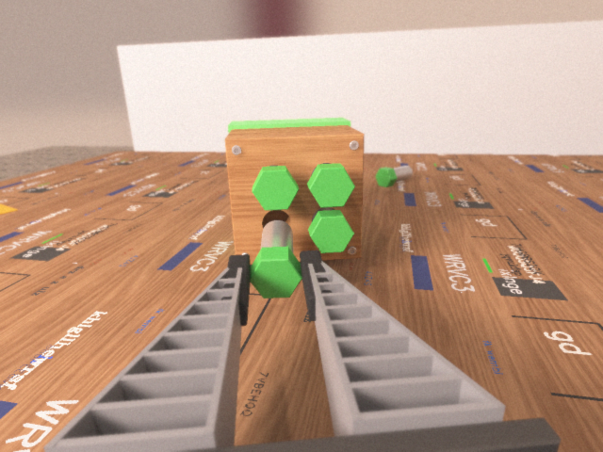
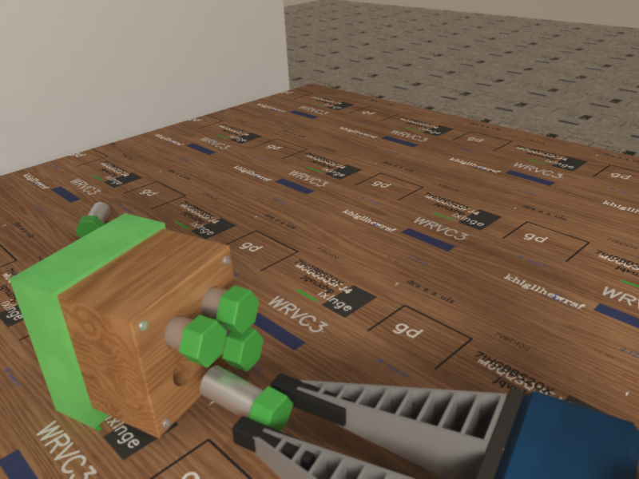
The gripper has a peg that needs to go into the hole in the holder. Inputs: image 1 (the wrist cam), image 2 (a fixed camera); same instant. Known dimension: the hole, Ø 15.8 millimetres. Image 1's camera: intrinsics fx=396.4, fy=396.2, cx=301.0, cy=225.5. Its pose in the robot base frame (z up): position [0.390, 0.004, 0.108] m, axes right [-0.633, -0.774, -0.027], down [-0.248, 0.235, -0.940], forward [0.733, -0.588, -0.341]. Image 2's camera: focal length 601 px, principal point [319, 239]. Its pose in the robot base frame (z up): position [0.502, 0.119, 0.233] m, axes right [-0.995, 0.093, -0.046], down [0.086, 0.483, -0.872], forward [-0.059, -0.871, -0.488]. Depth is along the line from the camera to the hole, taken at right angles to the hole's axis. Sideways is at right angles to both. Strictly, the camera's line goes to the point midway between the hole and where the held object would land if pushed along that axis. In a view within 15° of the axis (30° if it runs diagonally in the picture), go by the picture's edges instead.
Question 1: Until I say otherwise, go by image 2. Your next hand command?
Tilt the peg's rear end 7° toward the top of the picture and 3° nearer to the camera, pivoting on its tip. Then push it straight in.

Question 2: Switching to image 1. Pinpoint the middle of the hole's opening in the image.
[276, 223]

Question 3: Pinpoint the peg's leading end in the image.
[277, 234]

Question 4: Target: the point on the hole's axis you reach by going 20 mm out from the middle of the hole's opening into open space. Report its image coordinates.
[277, 236]

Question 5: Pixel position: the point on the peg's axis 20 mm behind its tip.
[276, 254]

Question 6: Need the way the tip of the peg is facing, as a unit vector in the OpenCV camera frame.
[-0.03, -0.45, 0.89]

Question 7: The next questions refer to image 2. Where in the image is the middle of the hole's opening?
[184, 370]

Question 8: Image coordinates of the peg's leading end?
[210, 380]

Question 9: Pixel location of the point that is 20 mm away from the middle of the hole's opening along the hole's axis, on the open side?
[216, 383]

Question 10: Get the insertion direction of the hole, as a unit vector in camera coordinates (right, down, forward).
[-0.87, -0.20, 0.44]

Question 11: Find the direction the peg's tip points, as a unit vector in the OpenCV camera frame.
[-0.84, -0.33, 0.42]

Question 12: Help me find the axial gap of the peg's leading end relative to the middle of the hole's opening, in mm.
16.4 mm

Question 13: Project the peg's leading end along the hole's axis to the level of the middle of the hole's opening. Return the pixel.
[183, 370]

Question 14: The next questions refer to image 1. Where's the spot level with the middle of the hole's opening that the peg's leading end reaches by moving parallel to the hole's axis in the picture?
[276, 223]
